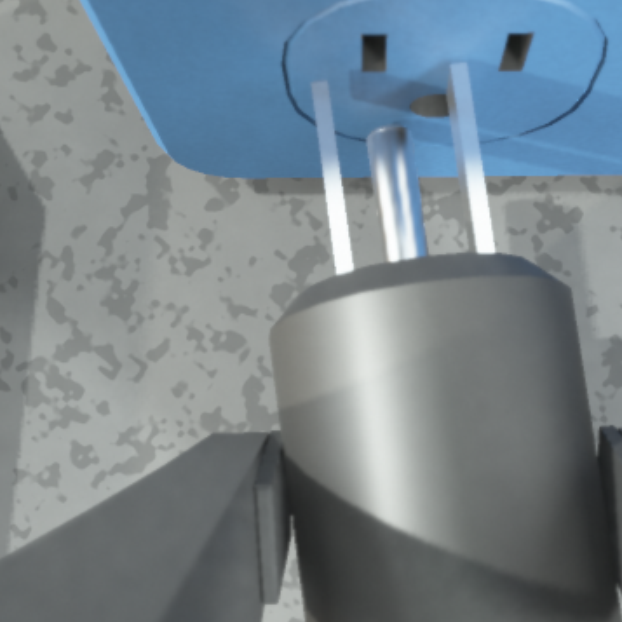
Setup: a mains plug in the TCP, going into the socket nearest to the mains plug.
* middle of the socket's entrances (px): (441, 79)
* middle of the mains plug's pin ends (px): (388, 107)
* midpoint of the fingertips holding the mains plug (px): (442, 480)
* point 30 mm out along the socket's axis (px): (446, 393)
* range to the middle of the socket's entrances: 10.2 cm
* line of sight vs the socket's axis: 65°
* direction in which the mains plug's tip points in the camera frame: [-0.13, -0.99, 0.08]
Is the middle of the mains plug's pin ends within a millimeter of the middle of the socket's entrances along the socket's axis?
yes
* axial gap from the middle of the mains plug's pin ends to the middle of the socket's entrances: 1.0 mm
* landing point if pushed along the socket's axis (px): (388, 98)
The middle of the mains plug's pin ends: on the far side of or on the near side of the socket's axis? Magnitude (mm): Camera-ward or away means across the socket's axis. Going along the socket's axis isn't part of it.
far side, 3.8 mm
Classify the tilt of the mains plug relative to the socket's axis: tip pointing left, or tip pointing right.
left
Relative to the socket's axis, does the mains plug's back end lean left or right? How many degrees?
right, 7°
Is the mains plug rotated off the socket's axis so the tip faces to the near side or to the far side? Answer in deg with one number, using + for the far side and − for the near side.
0
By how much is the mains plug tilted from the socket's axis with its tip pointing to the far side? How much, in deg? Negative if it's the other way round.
0
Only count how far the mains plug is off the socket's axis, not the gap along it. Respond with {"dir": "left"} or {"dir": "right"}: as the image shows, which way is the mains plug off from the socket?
{"dir": "left"}
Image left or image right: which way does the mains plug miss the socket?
Image left
